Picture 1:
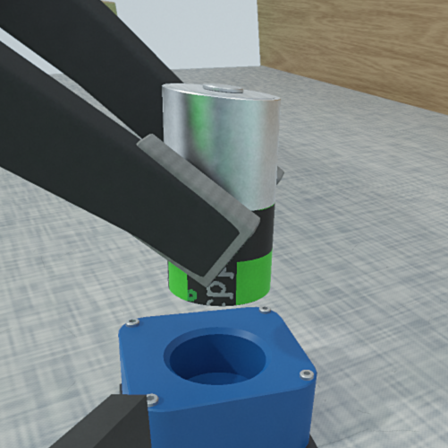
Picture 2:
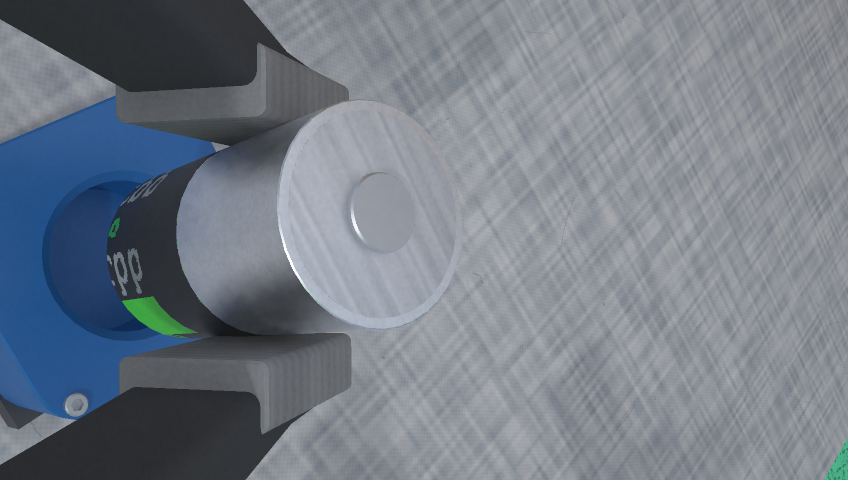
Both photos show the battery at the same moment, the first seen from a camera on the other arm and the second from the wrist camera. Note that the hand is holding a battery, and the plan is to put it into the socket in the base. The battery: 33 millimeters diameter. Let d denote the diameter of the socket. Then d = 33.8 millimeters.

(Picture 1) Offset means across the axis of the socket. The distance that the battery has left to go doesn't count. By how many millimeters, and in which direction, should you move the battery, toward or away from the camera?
1.3 mm away from the camera

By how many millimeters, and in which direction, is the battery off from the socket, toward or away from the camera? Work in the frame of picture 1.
1.3 mm toward the camera

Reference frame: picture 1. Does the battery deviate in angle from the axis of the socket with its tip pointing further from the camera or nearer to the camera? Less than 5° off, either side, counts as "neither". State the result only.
neither

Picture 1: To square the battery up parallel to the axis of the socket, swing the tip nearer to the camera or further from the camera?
further

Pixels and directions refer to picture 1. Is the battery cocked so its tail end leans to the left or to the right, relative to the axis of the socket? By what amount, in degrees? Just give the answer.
0°
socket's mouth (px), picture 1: [219, 353]
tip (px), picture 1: [220, 285]
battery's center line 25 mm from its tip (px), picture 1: [221, 212]
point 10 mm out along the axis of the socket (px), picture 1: [219, 329]
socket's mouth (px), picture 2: [131, 255]
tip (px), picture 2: [189, 254]
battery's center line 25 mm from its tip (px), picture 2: [253, 240]
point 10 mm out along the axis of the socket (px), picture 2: [150, 252]
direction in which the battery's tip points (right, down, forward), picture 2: [-0.65, 0.10, 0.76]
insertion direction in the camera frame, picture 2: [-0.66, 0.06, 0.75]
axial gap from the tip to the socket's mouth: 2.77 cm
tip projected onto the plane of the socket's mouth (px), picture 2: [132, 261]
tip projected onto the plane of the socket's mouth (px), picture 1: [218, 355]
